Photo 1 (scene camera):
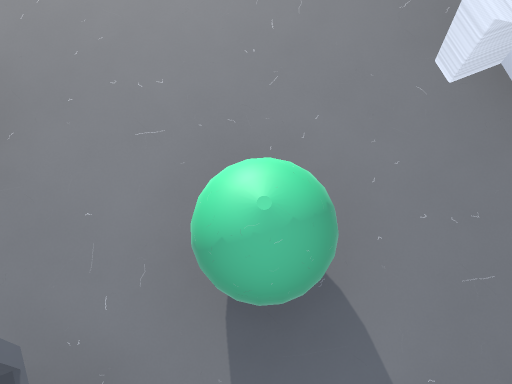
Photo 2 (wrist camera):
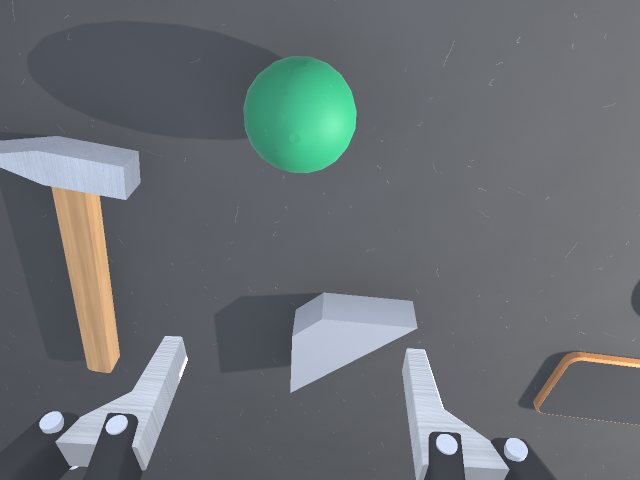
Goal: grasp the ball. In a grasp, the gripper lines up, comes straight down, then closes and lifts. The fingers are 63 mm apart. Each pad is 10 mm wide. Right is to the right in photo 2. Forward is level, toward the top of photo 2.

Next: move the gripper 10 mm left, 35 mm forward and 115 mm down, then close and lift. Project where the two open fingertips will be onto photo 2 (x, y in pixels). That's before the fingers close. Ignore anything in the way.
[227, 101] and [364, 106]

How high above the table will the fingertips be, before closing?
34 mm

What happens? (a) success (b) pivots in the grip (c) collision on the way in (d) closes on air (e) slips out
a
